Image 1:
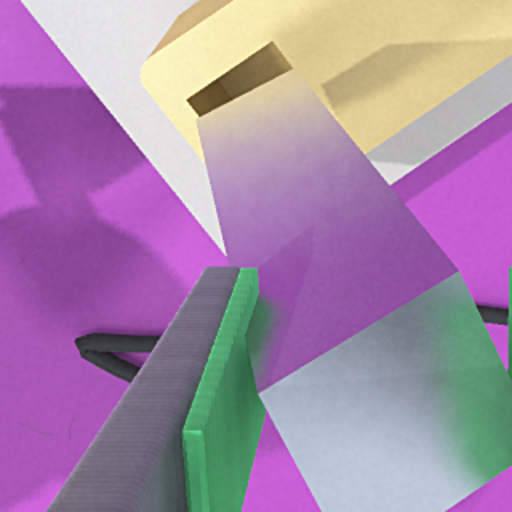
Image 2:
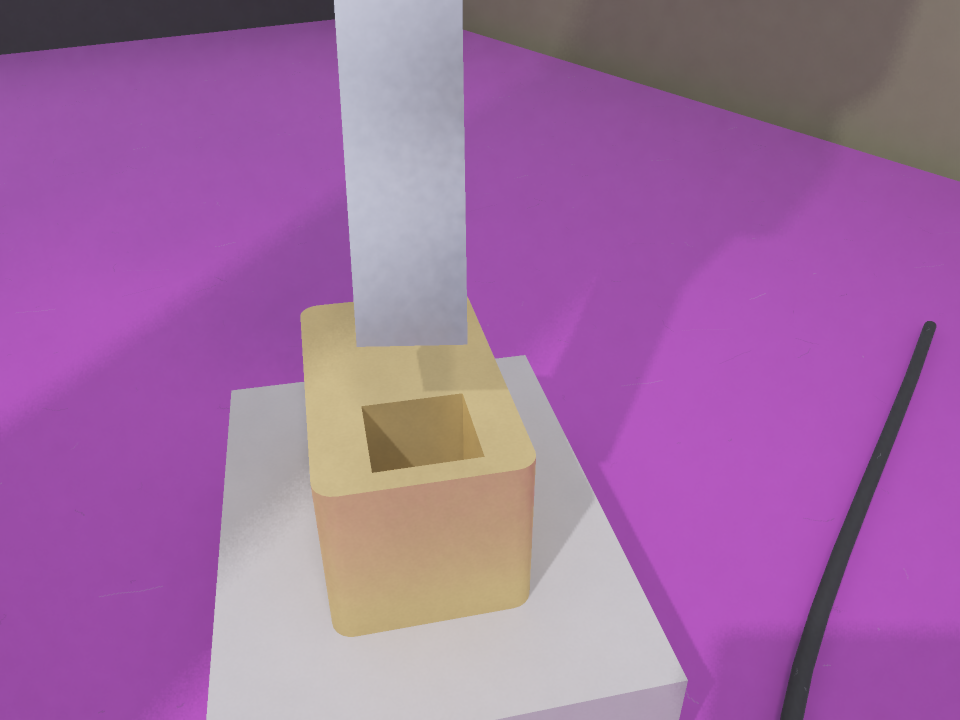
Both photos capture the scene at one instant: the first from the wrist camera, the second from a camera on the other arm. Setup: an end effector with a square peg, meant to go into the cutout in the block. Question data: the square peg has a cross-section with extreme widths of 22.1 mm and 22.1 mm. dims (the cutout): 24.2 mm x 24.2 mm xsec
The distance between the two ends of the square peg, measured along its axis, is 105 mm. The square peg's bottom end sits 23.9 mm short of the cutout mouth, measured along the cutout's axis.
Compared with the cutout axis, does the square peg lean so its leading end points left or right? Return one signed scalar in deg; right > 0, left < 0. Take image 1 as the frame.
-10.3
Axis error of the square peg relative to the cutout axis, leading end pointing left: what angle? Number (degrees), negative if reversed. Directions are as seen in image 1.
10.3
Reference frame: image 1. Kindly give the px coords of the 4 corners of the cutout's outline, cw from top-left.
(185, 99), (272, 40), (332, 121), (247, 179)
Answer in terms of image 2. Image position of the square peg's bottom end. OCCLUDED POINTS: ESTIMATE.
(414, 329)
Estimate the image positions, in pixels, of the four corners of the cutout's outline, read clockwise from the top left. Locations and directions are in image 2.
(361, 406), (462, 393), (484, 456), (371, 472)
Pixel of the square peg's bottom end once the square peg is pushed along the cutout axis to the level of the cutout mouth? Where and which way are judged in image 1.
(276, 101)
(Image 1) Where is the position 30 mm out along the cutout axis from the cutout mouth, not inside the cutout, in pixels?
(247, 161)
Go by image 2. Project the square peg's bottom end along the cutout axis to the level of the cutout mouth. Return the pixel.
(419, 418)
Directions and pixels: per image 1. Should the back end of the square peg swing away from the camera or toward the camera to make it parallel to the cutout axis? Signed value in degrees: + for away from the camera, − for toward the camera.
7.9
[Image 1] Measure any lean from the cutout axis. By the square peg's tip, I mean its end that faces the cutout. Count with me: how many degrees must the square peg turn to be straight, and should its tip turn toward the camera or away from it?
7.9 degrees, toward the camera.
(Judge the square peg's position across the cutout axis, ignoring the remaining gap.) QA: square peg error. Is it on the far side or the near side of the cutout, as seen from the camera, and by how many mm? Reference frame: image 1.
Near side, 2.9 mm
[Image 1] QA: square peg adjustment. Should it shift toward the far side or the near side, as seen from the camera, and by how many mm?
Far side, 2.9 mm
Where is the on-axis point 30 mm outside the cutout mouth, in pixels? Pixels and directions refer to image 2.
(414, 313)
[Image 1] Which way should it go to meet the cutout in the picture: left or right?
Left
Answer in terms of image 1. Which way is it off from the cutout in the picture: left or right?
Right
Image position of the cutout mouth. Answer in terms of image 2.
(420, 430)
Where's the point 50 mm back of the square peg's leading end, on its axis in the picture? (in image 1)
(311, 225)
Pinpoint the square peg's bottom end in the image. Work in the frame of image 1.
(268, 139)
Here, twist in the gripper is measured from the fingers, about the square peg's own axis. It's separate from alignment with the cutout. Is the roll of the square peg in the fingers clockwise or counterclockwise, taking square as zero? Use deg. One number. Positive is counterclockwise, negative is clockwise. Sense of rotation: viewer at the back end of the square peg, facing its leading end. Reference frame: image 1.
24.4
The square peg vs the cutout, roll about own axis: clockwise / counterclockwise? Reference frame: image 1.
Clockwise
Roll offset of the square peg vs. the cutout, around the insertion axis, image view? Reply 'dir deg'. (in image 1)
cw 10.3
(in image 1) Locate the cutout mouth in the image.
(260, 110)
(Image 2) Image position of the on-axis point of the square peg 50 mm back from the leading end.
(404, 80)
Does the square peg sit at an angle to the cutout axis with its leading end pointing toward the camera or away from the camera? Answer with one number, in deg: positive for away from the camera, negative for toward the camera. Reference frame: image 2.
-12.9
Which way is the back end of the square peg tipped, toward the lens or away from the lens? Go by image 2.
Away from the lens
